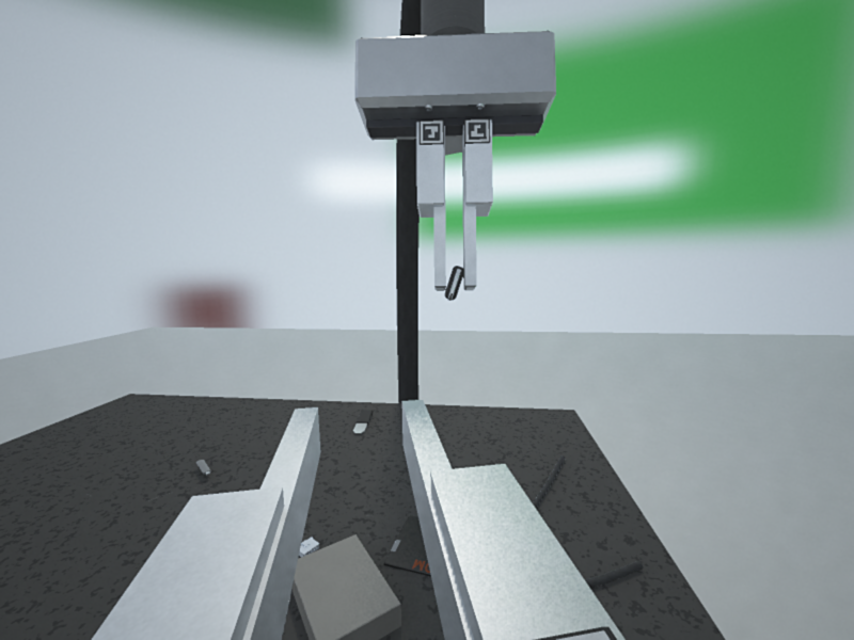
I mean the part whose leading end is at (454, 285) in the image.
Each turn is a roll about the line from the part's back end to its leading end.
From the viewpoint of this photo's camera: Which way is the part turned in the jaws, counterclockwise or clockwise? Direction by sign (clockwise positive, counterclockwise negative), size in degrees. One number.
+18
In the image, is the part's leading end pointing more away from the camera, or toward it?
Toward
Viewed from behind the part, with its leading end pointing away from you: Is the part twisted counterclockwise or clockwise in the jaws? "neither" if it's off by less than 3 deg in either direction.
Counterclockwise
